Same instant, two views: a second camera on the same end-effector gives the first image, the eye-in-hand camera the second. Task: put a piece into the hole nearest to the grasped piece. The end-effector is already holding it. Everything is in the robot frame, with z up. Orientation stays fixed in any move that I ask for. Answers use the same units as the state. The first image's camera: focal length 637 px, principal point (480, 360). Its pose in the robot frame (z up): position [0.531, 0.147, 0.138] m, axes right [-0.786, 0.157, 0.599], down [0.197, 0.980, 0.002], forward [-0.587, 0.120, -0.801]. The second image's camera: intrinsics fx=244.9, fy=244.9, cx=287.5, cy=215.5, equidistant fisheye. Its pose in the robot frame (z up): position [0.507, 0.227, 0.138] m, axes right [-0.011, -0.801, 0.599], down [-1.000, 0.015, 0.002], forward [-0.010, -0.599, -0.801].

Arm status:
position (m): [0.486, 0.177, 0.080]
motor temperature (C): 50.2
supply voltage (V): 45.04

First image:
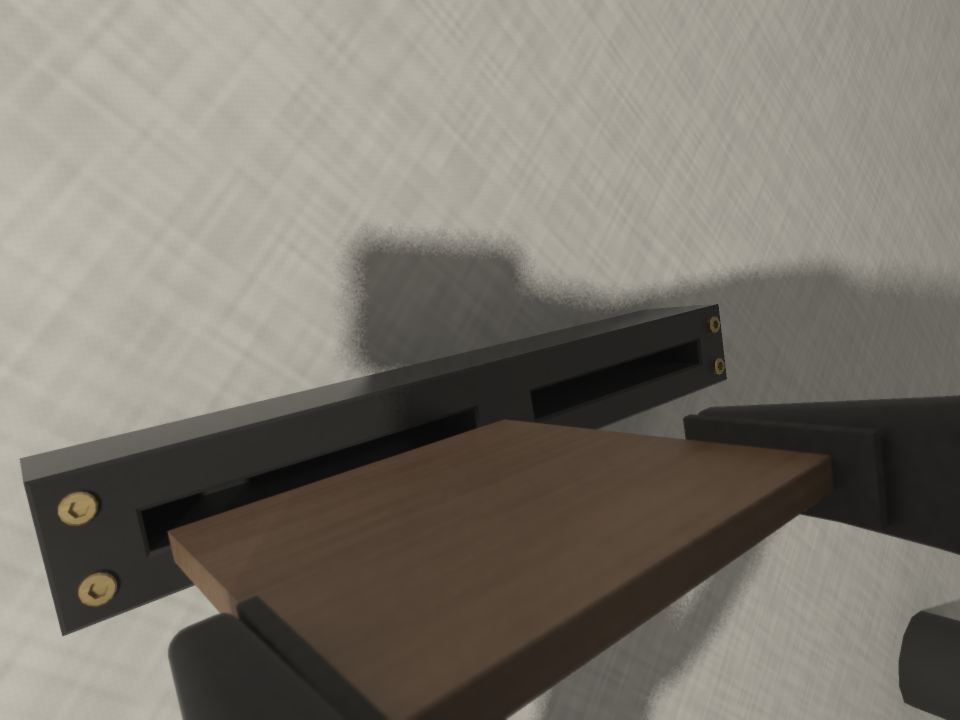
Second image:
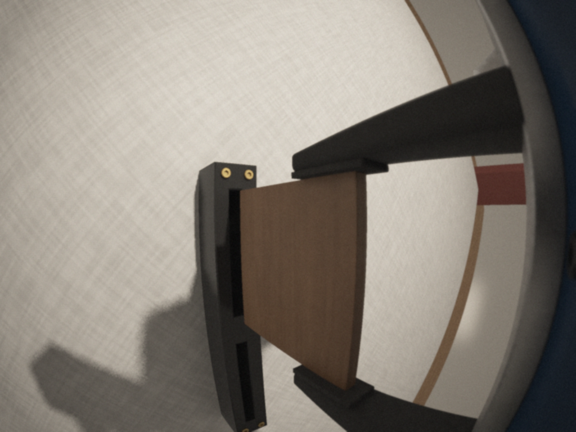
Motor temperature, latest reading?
50.2 C
